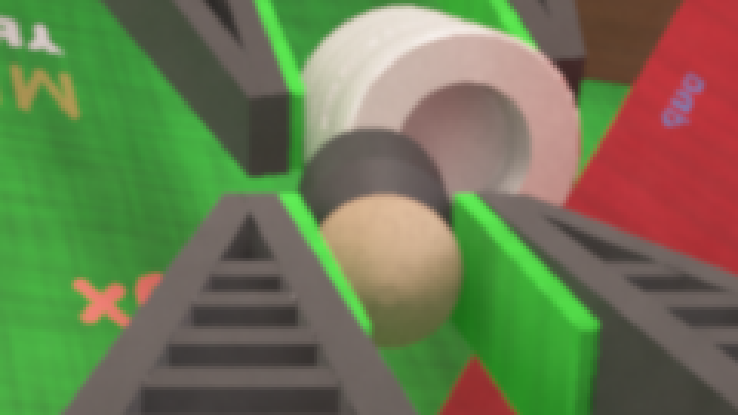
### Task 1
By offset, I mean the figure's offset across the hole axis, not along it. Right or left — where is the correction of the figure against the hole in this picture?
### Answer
Right

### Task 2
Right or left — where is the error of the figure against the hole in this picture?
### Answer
Left

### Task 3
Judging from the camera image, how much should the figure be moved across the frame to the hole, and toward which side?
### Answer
11.7 mm toward the right

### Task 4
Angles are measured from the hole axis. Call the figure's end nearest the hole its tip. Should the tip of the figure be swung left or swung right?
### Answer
It should be swung left.

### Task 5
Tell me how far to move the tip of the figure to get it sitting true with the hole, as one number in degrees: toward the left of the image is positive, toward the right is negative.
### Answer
12°

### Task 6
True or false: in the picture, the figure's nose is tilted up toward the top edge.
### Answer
True

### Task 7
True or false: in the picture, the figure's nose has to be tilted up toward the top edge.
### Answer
False

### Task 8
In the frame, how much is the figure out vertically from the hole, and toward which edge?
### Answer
2.2 mm, toward the bottom edge
